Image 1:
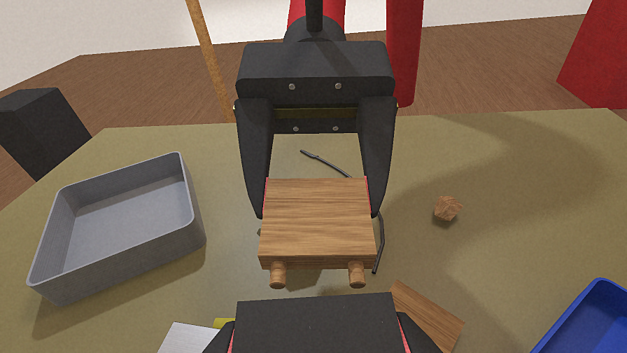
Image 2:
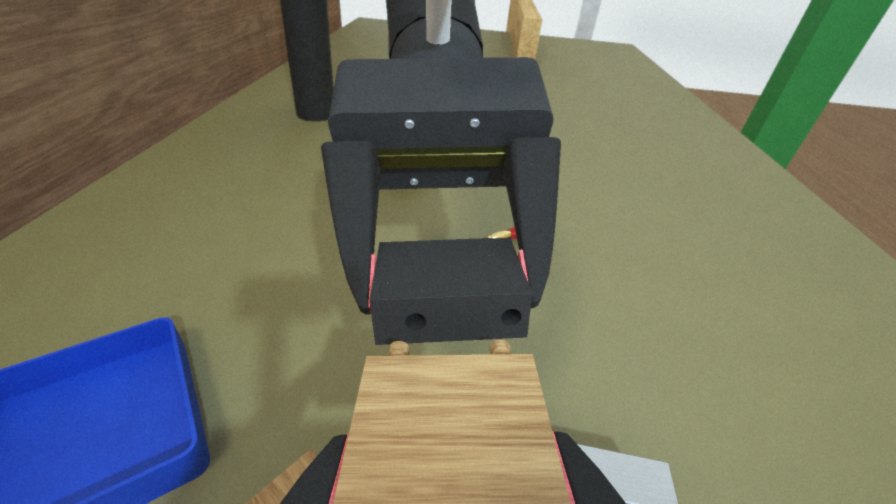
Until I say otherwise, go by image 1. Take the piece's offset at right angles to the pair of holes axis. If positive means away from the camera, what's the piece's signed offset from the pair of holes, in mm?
+4.8 mm

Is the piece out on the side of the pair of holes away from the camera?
Yes

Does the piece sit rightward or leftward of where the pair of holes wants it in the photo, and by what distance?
Rightward, 6.9 mm

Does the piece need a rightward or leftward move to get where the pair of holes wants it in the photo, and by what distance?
Leftward, 6.9 mm

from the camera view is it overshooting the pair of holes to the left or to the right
to the right

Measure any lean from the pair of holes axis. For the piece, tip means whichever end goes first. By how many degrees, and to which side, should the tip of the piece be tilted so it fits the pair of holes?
3.0° to the right

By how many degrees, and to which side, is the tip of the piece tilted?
3.0° to the left
